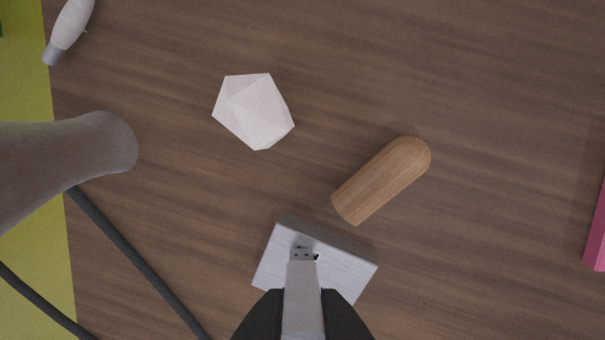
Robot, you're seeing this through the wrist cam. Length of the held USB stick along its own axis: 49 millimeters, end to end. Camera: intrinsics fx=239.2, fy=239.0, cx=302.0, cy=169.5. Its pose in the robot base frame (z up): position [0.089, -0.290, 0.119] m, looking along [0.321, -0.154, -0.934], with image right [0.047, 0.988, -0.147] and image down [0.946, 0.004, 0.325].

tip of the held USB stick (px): [301, 252]
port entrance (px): [307, 253]
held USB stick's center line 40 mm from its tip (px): [302, 317]
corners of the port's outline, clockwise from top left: [298, 245], [319, 254], [316, 261], [295, 252]
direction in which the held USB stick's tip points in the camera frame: [-0.02, -0.27, 0.96]
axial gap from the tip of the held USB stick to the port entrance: 1 mm
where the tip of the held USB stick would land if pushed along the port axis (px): [301, 250]
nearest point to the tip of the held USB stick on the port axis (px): [306, 254]
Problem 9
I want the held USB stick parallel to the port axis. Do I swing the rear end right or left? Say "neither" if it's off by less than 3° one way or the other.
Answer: left
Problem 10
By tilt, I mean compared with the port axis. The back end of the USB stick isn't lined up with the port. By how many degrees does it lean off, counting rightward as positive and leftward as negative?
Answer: +9°
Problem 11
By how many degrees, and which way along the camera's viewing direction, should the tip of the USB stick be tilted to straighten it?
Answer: 5° toward the camera
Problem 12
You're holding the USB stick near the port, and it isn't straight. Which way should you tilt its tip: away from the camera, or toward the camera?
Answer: toward
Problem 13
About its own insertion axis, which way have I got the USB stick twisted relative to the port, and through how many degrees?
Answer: Counterclockwise, through 22 degrees.
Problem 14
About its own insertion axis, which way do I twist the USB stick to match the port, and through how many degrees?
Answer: Clockwise, through 22 degrees.
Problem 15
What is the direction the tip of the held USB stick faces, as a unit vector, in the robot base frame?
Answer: [0.06, -0.17, -0.98]
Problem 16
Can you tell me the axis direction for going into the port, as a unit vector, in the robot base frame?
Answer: [0.00, 0.00, -1.00]
